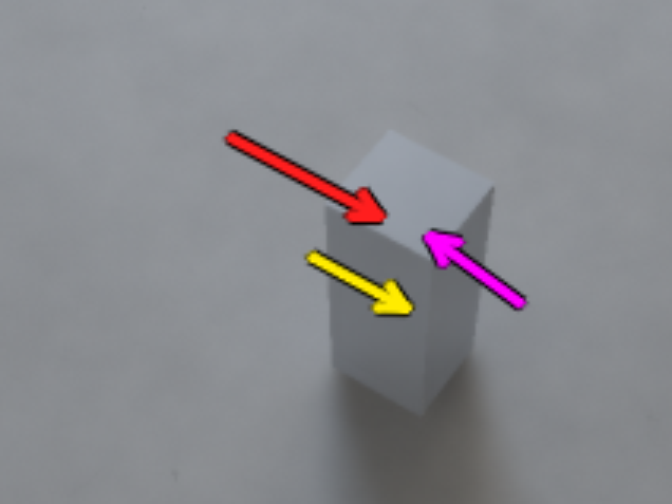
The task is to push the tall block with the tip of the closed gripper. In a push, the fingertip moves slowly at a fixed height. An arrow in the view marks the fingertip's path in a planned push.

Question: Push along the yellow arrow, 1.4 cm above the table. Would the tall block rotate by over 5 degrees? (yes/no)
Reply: yes
